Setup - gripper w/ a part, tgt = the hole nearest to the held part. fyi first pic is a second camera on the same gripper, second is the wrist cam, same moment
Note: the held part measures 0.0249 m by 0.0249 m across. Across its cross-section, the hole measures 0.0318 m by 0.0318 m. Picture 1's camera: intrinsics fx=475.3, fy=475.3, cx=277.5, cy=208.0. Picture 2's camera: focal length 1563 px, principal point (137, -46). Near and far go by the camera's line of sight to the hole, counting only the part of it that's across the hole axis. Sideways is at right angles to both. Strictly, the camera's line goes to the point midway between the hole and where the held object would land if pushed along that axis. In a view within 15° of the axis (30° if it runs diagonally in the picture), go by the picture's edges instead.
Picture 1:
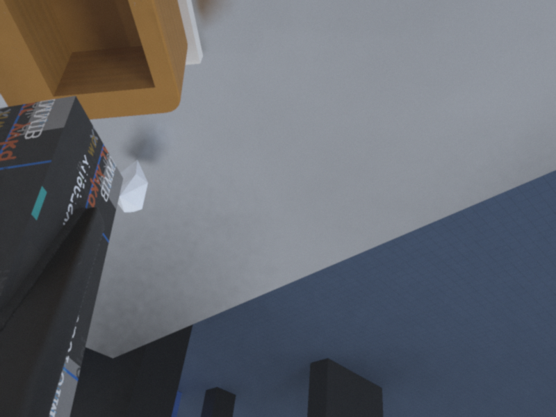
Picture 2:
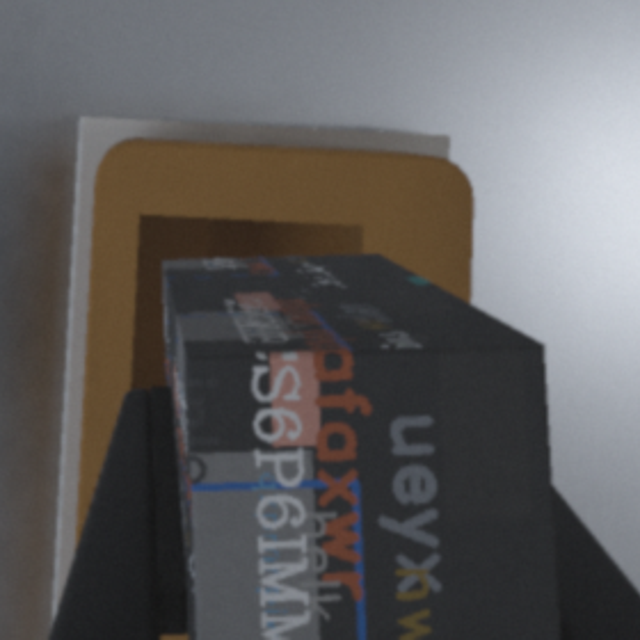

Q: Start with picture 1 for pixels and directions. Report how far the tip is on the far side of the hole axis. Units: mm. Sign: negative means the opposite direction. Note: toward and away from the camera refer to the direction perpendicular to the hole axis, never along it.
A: 1.5

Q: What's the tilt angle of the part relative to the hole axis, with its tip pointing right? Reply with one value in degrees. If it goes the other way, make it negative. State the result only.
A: 0

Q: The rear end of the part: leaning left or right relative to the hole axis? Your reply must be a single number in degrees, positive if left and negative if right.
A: 0

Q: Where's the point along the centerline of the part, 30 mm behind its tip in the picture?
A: (8, 254)

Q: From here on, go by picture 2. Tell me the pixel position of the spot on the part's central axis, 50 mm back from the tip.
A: (332, 464)

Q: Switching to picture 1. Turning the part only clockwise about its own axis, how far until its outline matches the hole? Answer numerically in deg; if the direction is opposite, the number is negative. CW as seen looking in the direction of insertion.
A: 5

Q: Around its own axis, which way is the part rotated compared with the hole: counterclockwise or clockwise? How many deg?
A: Counterclockwise, 5°

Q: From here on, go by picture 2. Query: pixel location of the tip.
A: (274, 367)

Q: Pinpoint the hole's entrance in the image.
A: (246, 334)

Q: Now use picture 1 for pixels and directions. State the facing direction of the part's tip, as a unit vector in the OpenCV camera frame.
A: [-0.05, -0.76, 0.65]

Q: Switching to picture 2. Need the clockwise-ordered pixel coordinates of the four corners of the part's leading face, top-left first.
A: (162, 260), (378, 253), (388, 475), (169, 482)

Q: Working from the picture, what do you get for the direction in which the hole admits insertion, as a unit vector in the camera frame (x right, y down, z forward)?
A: [-0.01, 0.10, 0.99]

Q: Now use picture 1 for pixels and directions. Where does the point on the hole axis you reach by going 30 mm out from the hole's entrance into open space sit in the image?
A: (58, 111)

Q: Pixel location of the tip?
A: (49, 147)

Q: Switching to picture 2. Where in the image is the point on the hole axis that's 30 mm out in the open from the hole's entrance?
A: (265, 369)

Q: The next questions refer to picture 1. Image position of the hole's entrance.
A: (84, 45)

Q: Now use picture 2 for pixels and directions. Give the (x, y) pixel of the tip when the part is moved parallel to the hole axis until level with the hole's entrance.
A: (247, 320)

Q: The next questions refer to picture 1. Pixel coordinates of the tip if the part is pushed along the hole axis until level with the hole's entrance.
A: (87, 51)
